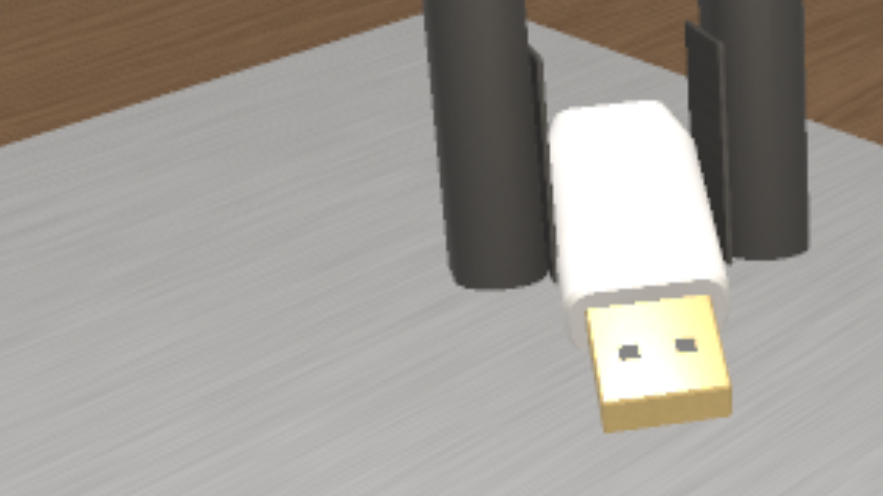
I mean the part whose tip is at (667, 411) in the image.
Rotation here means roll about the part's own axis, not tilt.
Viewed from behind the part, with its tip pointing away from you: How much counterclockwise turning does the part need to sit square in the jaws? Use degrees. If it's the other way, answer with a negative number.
5
